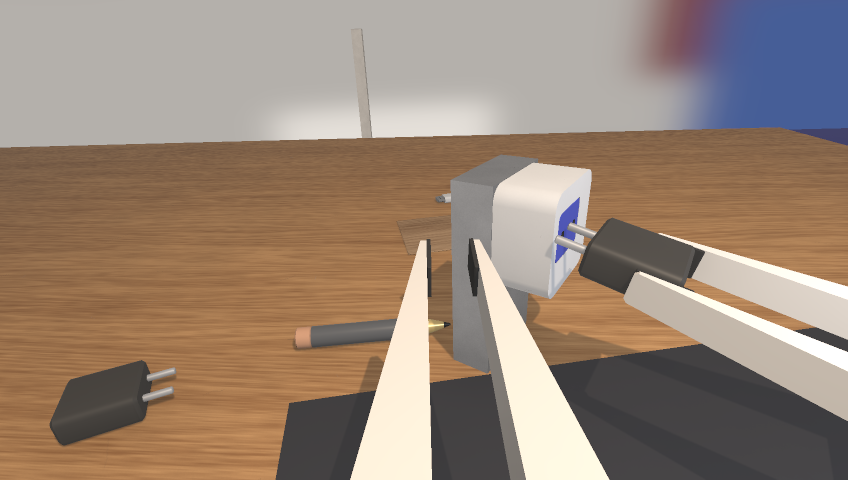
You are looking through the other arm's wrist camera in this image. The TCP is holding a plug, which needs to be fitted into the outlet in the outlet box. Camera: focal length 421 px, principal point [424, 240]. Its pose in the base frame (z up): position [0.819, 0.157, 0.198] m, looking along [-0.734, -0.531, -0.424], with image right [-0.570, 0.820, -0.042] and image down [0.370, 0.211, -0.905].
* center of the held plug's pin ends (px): [562, 232]
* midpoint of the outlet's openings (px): [568, 229]
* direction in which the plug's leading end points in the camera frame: [-0.81, -0.38, 0.45]
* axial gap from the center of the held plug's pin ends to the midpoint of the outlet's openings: 2 mm
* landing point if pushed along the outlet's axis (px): [558, 231]

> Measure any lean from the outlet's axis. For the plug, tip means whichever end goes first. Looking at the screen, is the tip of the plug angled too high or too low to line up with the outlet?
Too high

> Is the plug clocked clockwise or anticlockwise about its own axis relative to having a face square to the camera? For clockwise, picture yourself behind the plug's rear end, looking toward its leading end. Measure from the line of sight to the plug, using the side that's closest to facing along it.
anticlockwise

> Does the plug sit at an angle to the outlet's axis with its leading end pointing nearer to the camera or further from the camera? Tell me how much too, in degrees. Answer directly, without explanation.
nearer, 4°

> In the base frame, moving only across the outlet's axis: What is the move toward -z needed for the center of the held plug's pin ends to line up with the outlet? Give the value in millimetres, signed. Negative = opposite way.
6

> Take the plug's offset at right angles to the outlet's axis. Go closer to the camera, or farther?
Farther.

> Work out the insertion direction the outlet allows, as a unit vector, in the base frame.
[0.00, -1.00, 0.00]

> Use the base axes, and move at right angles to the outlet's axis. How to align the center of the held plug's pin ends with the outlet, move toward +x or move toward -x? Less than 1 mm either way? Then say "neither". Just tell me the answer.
-x

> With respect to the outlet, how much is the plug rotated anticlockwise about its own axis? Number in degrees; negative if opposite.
0
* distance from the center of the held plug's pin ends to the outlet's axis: 18 mm
